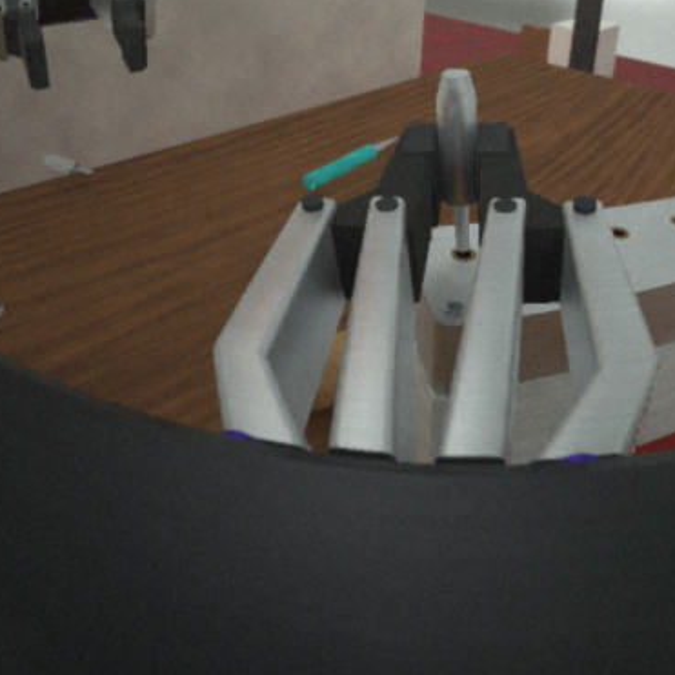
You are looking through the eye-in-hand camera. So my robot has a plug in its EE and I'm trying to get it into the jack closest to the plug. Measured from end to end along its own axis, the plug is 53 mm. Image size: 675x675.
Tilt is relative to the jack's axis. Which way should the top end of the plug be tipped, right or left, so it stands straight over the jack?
It should be tipped right.
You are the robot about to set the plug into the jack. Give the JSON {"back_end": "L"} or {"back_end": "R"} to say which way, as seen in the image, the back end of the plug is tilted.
{"back_end": "L"}
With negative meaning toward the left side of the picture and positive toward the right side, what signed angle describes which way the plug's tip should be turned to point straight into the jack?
-6°
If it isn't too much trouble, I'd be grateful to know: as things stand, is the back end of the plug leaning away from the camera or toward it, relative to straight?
Toward
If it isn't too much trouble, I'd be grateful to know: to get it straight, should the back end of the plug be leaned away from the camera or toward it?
Away
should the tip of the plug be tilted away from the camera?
no
